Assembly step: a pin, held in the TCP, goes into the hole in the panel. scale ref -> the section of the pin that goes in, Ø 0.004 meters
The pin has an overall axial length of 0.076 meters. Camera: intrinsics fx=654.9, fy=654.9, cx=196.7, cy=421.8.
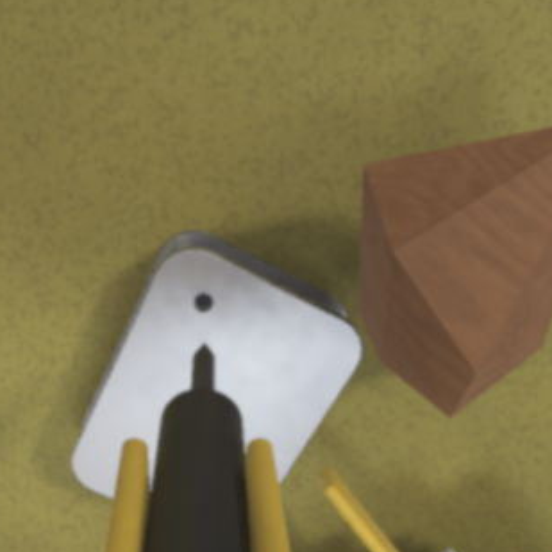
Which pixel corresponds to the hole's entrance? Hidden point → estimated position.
(203, 302)
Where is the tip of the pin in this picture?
(204, 344)
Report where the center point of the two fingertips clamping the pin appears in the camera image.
(197, 477)
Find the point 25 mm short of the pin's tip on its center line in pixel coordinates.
(201, 415)
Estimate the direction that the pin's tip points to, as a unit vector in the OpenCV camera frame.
[0.02, -0.53, 0.85]
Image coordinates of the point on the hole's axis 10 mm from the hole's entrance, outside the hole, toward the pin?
(203, 317)
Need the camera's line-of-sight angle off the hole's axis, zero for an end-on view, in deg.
17
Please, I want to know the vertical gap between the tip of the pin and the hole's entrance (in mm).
26.7
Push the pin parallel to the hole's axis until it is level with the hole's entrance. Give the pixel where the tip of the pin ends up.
(203, 300)
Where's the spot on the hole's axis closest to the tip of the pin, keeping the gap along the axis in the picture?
(204, 347)
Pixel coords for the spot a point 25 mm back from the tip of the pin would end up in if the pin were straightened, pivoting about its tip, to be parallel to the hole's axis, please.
(206, 404)
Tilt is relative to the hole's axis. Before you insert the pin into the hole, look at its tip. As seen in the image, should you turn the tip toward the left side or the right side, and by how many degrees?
The left side, 2 degrees
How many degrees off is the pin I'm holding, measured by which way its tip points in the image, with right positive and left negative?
2°
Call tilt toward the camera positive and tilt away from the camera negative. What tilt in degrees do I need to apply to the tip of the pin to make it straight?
-4°
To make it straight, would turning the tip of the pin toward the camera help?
No
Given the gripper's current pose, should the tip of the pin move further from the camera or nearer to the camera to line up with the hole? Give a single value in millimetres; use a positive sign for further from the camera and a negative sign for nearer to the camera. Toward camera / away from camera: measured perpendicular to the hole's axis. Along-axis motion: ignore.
+0.6
